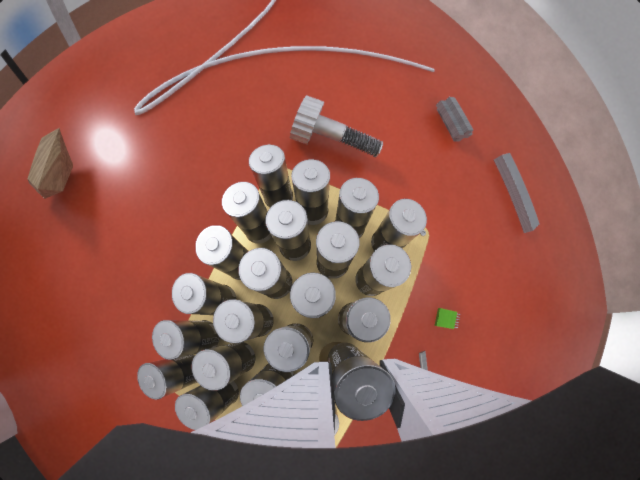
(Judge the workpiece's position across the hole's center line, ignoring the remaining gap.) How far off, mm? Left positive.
-4.2 mm
